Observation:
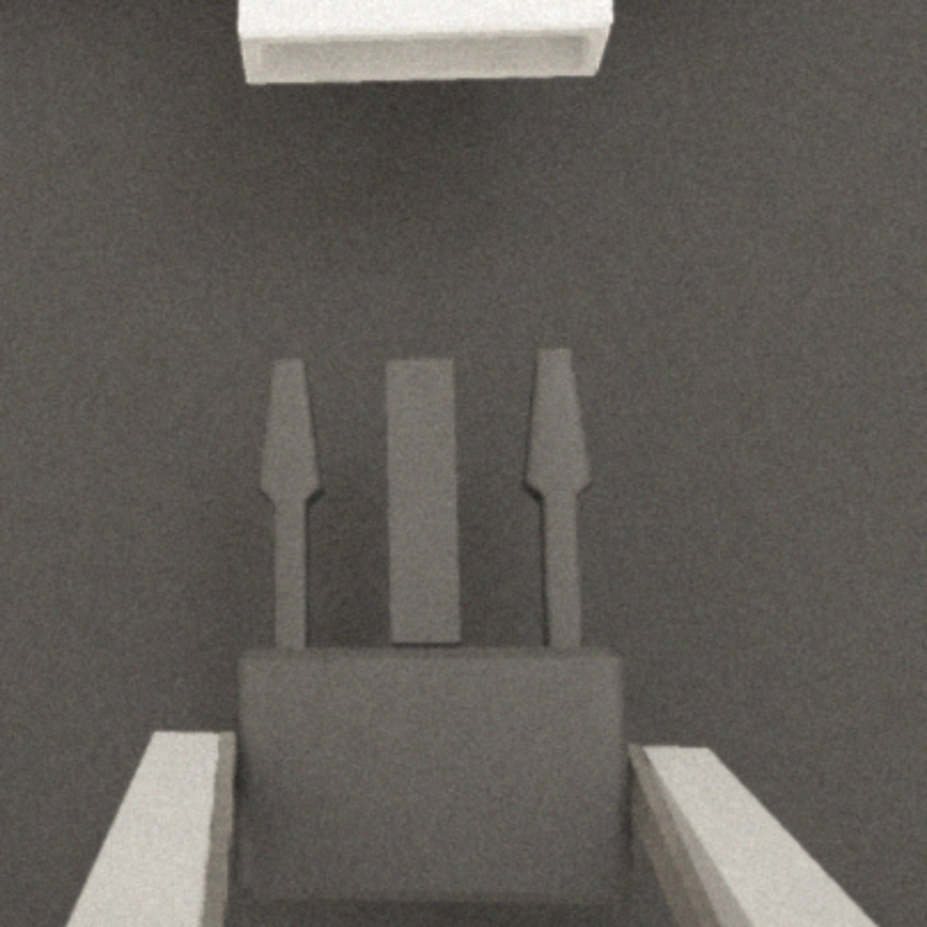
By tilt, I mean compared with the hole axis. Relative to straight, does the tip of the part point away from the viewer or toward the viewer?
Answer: toward
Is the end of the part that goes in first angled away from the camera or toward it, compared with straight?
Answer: toward
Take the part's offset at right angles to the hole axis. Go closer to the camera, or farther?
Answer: Closer.
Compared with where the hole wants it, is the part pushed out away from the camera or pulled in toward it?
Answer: Pushed out
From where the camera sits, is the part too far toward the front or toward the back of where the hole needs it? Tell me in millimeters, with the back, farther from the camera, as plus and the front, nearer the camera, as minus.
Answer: +5.0 mm
